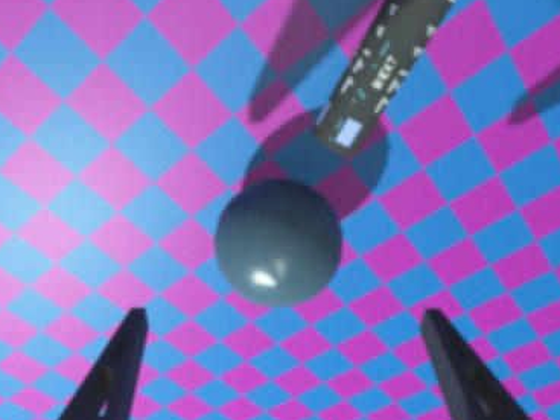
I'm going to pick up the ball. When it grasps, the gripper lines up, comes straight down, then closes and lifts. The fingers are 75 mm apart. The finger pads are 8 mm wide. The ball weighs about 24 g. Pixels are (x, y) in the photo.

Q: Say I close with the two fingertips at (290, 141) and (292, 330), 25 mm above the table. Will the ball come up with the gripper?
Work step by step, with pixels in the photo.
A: Way in: clear.
The fingers overlap it by 17 mm from their tips.
Width at the pads: 40 mm
Once gripped, the pads press on it about 10° from head-on.
Weight: about 24 g
Center of mass: (278, 243), 4 mm horizontally from the middle of where it's gripped
The pads can hold that.
Answer: Yes.
